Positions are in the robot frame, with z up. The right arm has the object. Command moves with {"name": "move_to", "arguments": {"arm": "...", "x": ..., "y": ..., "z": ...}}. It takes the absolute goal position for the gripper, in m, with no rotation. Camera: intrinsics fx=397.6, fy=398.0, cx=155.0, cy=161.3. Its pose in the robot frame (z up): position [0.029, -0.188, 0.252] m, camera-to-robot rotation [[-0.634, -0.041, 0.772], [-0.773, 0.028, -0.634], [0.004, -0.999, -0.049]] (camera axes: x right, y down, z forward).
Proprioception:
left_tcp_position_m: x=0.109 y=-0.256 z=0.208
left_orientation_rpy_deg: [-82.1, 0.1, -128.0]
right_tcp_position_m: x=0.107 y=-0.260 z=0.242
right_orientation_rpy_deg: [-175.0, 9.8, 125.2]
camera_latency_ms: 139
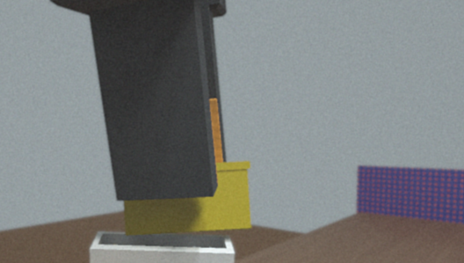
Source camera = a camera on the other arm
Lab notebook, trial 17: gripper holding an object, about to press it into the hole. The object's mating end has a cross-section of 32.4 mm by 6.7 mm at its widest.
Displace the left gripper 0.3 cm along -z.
{"name": "move_to", "arguments": {"arm": "left", "x": 0.109, "y": -0.256, "z": 0.205}}
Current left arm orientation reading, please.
[-82.1, 0.1, -128.0]
